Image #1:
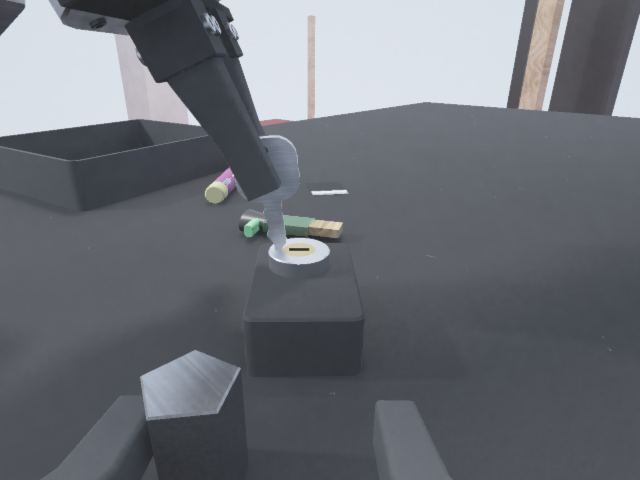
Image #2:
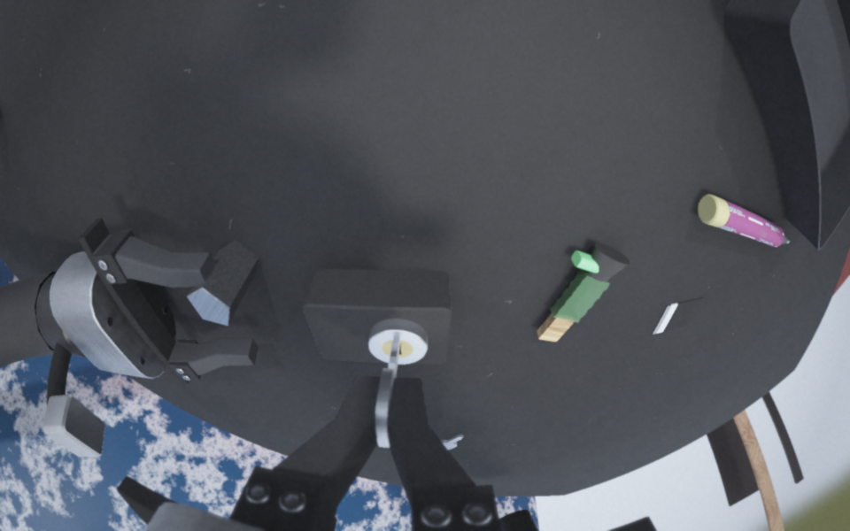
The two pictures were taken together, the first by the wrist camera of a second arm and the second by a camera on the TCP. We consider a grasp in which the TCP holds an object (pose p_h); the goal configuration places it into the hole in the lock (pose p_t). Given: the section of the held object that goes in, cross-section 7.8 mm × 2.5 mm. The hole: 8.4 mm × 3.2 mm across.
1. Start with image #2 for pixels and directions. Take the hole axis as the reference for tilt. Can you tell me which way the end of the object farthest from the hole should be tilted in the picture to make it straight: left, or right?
Right
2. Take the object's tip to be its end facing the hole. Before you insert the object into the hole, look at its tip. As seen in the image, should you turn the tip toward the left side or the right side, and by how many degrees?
The left side, 3 degrees
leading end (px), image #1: [278, 248]
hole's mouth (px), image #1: [299, 249]
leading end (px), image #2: [397, 337]
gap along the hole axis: 0 mm
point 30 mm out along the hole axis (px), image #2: [392, 411]
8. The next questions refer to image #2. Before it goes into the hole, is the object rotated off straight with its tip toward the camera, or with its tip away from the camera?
It's rotated with its tip away from the camera.
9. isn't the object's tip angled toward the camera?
no
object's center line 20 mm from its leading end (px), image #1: [271, 203]
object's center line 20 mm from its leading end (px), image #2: [391, 376]
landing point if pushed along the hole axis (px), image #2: [397, 336]
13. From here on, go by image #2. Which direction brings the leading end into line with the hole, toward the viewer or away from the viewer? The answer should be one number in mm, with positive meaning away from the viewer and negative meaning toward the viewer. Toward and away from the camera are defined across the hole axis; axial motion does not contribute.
9
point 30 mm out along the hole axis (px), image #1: [298, 179]
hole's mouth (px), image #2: [397, 349]
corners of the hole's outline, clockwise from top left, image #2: [393, 343], [400, 343], [401, 354], [394, 354]
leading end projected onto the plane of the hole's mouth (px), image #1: [278, 249]
